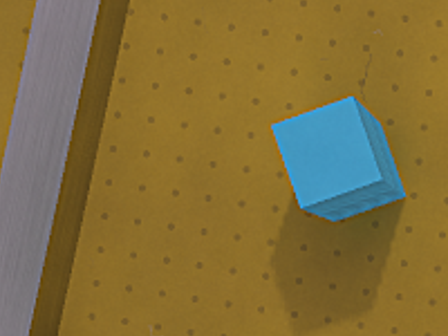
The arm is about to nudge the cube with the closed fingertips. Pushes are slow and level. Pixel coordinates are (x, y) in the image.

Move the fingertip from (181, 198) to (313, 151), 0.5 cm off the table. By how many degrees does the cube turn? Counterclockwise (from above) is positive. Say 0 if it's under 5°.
-20
